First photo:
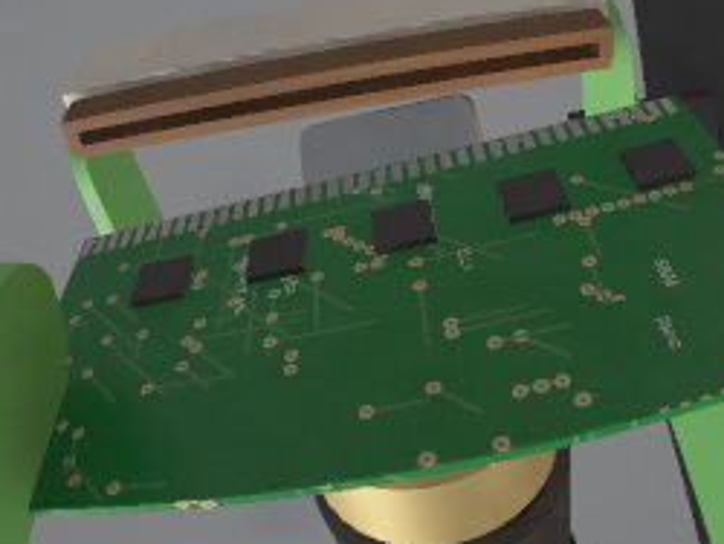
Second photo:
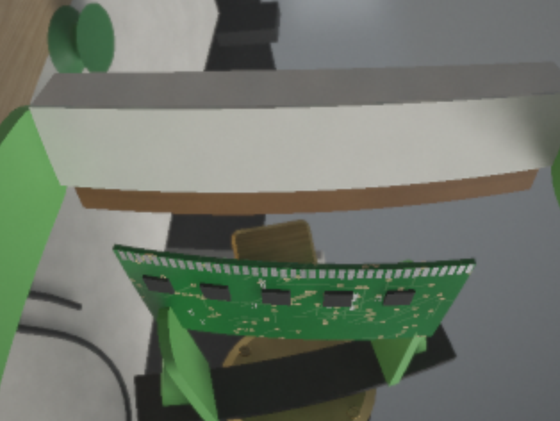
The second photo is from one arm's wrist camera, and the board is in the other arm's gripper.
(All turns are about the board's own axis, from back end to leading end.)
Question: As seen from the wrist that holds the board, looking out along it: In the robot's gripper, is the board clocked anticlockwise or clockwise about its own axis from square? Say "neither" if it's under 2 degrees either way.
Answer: Anticlockwise

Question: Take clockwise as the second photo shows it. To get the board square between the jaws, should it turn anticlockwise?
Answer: Yes

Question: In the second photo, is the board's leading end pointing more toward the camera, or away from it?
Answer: Toward

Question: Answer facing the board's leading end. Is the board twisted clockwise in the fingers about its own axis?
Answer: Yes
